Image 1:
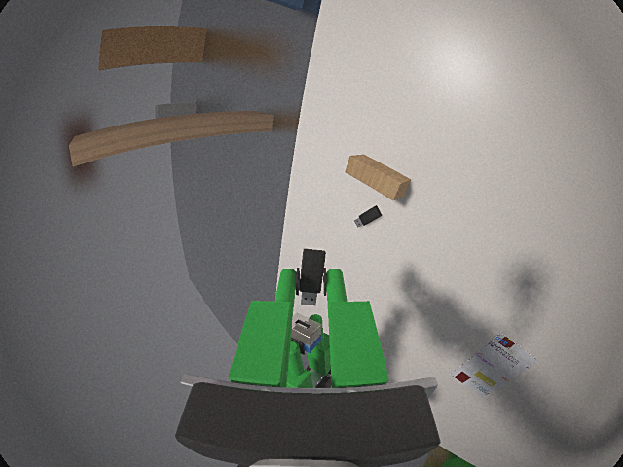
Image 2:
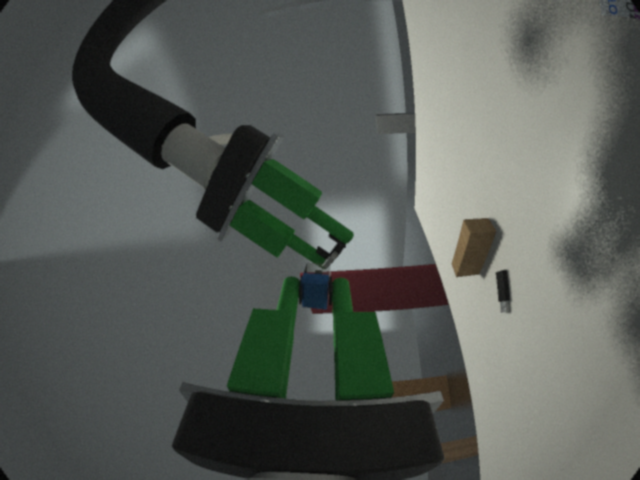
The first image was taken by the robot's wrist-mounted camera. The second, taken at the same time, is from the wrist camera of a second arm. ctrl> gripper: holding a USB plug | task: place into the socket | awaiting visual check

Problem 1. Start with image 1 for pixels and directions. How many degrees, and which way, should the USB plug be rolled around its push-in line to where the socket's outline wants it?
33° clockwise.
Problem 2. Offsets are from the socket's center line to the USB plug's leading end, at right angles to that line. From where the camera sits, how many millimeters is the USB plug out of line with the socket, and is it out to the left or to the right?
5.0 mm, to the right
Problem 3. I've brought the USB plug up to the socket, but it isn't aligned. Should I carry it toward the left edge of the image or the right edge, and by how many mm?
The left edge, 5.0 mm
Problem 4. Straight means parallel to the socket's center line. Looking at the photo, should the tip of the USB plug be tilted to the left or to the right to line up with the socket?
To the right.
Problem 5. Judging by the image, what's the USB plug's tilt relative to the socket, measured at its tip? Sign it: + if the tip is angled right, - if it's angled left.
-7°
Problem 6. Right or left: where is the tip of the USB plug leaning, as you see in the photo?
left
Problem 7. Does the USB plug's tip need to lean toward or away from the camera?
It needs to lean away from the camera.
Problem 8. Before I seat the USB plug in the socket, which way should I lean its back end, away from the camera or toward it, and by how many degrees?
Toward the camera, by 11 degrees.
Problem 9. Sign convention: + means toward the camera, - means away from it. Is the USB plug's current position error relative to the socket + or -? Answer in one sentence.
The error is -.
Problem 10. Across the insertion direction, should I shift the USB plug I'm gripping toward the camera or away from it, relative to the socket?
I should shift it toward the camera.
